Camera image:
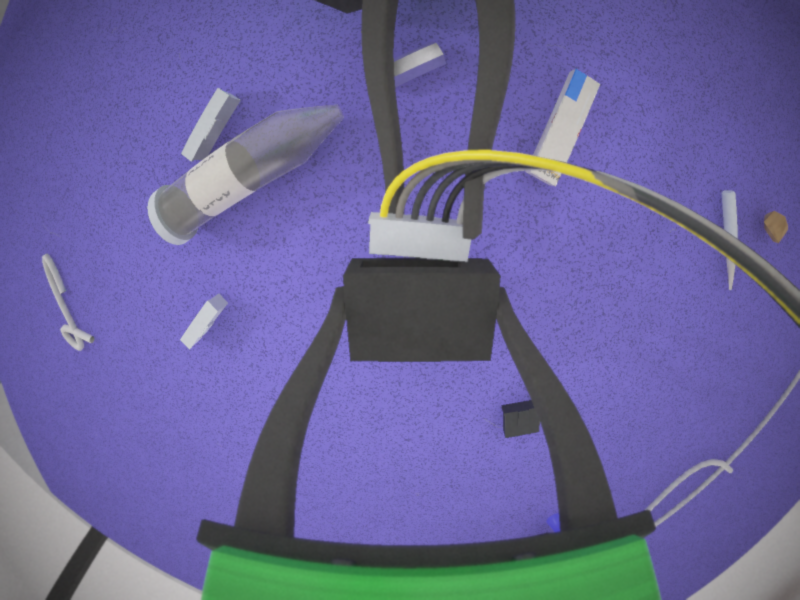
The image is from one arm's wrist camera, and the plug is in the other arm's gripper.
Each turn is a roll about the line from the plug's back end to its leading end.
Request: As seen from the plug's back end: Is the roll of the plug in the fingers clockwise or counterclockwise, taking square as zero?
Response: Counterclockwise
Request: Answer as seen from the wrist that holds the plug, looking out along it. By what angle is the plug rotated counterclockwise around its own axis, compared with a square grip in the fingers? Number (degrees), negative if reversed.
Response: 29
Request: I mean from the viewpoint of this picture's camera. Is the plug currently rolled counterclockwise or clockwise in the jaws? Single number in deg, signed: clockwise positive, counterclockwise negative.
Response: -29
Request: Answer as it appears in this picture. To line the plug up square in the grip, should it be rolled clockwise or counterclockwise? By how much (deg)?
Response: Clockwise, 29°
